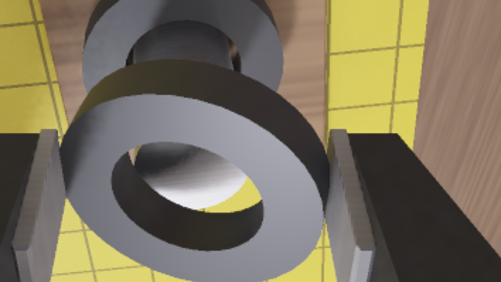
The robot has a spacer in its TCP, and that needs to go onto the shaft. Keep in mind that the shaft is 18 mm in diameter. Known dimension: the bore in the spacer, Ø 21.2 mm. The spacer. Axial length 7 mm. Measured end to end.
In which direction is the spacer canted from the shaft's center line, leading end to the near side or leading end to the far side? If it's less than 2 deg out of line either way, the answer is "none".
Near side
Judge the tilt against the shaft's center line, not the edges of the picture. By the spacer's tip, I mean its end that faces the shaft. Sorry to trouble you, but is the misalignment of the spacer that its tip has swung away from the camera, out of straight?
No
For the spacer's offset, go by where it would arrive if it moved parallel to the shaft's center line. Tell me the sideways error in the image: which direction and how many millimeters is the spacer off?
Right, 1.2 mm
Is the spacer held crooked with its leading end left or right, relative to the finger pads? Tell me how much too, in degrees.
Right, 15.0 deg
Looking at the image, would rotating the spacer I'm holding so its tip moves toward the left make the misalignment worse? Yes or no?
No
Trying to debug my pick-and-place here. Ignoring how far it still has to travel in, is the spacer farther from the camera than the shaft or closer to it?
Closer
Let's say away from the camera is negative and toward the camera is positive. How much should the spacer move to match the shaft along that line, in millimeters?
-7.7 mm
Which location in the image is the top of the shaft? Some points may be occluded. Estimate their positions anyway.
[192, 167]
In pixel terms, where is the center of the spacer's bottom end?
[199, 161]
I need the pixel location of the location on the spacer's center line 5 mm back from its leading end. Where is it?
[190, 187]
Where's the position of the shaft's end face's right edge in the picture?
[250, 161]
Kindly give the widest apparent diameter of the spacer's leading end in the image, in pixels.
262 px
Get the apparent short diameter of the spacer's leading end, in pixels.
176 px
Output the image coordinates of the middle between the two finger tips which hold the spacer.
[193, 163]
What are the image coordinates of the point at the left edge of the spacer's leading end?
[78, 144]
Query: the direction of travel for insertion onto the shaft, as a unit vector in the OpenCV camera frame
[-0.06, -0.58, 0.81]
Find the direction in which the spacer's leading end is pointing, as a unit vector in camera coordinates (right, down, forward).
[0.26, -0.64, 0.72]
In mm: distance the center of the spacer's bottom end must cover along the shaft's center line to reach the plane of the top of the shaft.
7.7 mm
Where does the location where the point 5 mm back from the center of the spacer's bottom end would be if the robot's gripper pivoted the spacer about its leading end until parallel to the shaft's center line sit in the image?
[202, 185]
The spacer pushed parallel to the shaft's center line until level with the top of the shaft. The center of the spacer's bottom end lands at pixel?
[196, 127]
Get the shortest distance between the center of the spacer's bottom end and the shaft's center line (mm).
7.8 mm
